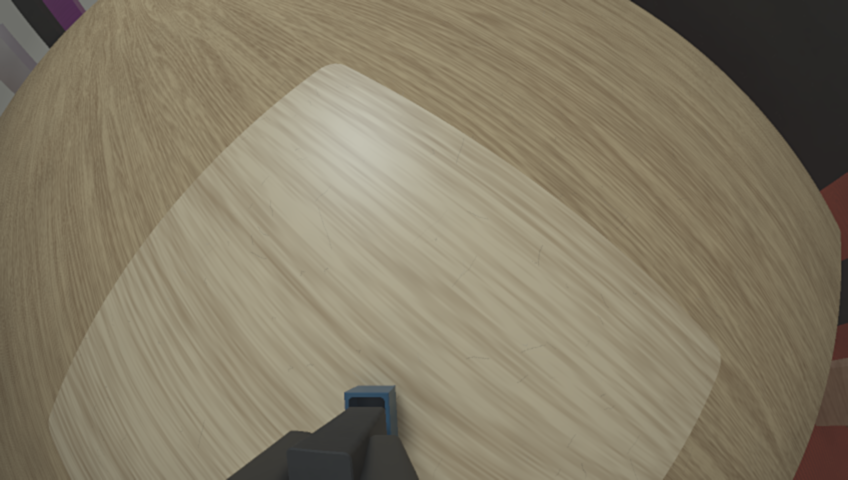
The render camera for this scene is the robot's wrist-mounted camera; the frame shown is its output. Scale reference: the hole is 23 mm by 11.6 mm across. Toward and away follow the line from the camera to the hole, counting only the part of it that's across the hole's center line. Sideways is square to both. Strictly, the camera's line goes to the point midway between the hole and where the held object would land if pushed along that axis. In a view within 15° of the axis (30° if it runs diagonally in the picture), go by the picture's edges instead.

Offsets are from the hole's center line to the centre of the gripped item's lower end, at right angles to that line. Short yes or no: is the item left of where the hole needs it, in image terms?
No

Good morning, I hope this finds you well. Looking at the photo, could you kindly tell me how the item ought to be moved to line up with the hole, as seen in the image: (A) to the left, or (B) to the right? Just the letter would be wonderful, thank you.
A
